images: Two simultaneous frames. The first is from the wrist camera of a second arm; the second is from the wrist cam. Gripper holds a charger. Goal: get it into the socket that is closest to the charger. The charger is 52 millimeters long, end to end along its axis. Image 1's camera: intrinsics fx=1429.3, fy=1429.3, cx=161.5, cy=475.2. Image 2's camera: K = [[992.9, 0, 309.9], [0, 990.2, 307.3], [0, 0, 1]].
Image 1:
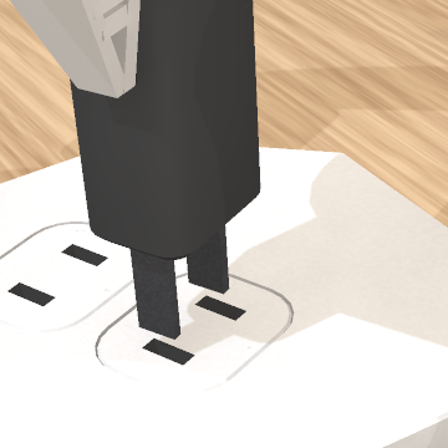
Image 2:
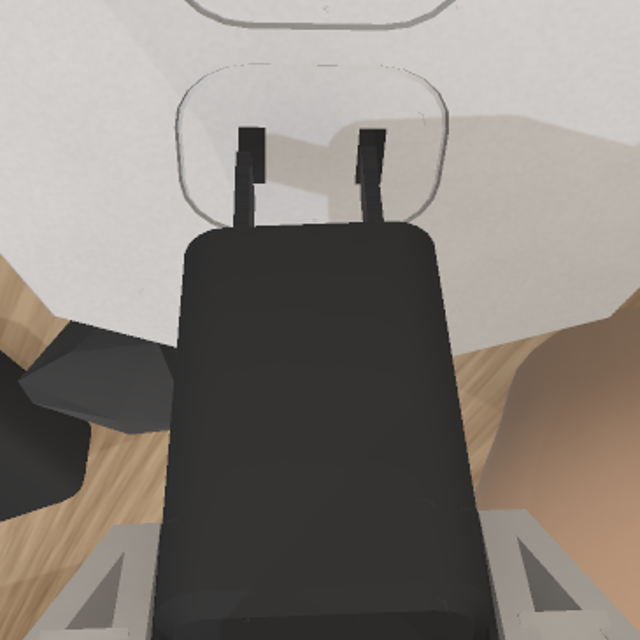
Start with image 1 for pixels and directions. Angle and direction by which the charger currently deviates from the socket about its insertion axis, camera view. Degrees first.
3° counterclockwise

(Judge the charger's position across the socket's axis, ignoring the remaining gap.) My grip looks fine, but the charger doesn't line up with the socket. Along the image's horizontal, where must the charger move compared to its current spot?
To the right of it.
